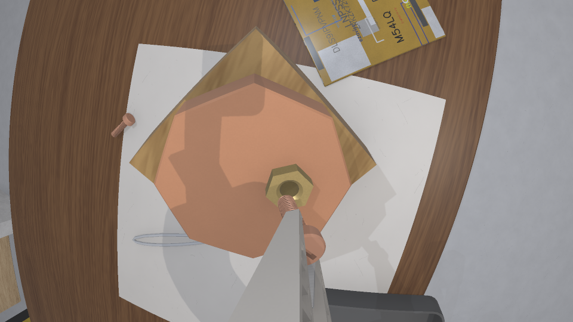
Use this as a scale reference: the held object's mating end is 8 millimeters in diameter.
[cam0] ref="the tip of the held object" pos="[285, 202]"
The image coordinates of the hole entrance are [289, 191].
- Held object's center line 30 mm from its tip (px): [302, 244]
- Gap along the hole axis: 6.9 mm
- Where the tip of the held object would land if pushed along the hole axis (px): [284, 193]
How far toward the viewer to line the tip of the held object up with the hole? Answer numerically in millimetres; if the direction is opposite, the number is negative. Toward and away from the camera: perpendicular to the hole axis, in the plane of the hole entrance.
0.7
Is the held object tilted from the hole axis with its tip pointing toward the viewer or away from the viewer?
Away
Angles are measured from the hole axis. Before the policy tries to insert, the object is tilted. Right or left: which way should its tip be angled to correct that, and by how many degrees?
Right, 7 degrees
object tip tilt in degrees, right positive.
-7
